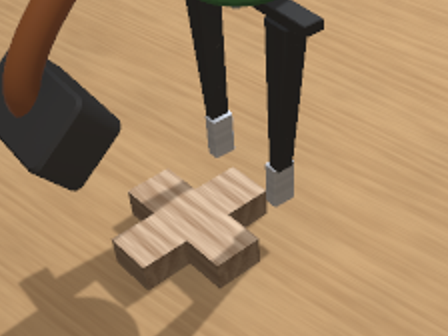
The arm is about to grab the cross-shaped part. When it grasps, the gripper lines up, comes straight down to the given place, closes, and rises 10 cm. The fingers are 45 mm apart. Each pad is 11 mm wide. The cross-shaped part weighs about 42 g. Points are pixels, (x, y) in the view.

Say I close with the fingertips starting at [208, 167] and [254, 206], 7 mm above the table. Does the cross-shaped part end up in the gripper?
No
